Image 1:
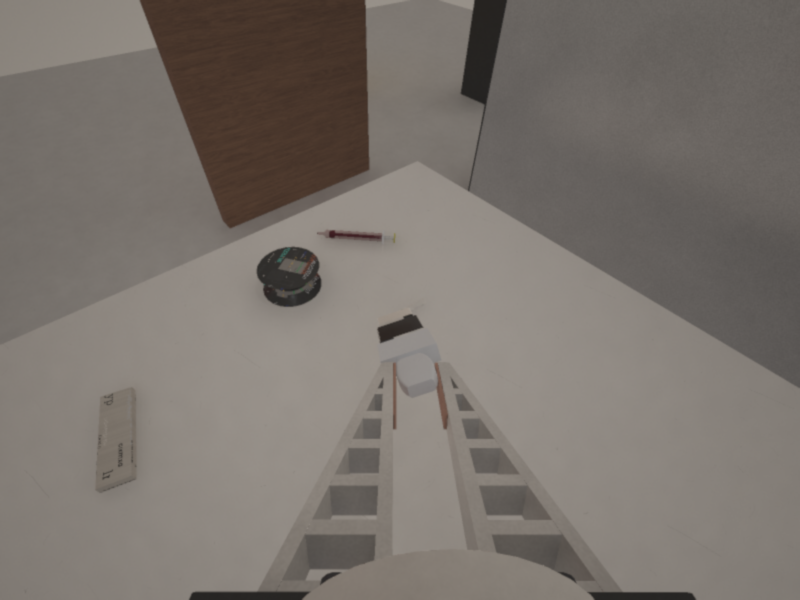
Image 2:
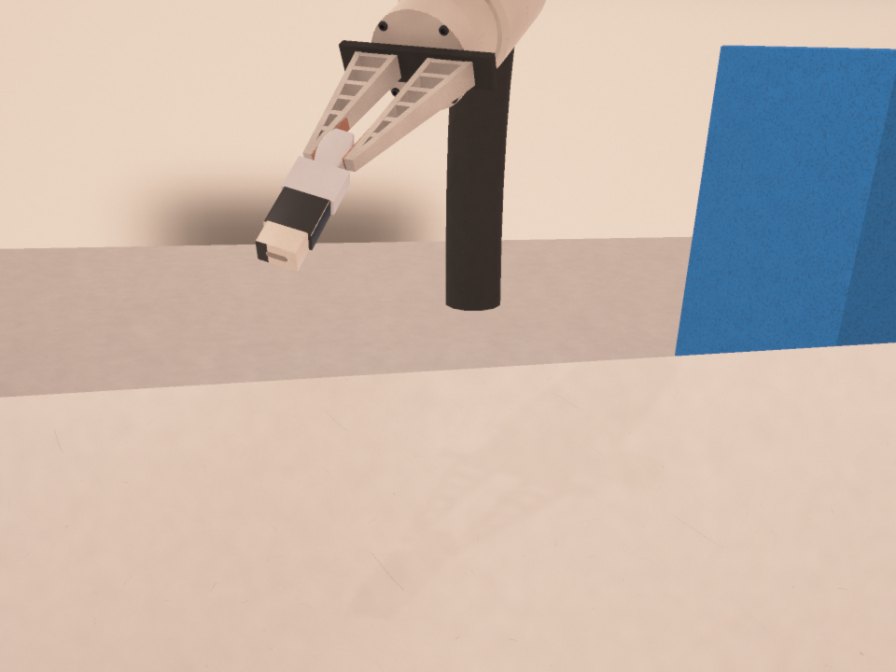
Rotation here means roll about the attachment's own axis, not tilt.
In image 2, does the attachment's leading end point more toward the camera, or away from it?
Toward

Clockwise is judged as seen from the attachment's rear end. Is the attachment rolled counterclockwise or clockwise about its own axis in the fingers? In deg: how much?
17 deg counterclockwise

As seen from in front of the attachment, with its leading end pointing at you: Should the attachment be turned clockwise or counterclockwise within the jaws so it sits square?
Counterclockwise

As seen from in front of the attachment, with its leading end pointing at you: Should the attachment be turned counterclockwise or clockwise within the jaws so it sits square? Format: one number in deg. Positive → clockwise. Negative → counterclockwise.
-17
